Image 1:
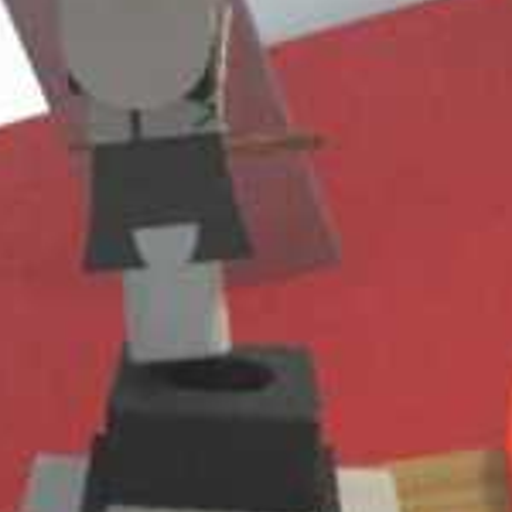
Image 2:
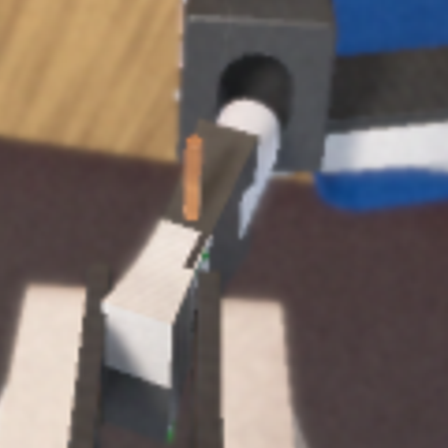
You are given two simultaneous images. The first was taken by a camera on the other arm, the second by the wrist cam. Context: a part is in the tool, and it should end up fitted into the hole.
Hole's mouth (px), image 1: [215, 373]
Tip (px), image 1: [180, 355]
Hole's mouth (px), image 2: [254, 98]
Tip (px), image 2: [250, 132]
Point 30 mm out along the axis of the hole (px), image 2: [268, 346]
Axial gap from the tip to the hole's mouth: 1.2 mm
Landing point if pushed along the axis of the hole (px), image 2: [250, 124]
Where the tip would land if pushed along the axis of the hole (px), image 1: [180, 370]
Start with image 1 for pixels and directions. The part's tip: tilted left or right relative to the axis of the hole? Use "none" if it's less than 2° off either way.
Right
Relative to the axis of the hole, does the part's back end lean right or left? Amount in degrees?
Left, 8°
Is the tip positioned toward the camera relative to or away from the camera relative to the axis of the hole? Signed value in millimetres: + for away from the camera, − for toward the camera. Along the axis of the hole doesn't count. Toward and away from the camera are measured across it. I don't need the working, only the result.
+0.3
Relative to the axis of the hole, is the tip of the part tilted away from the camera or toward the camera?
Toward
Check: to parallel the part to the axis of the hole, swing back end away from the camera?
No
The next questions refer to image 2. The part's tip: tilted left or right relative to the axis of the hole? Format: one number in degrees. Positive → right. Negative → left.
+19
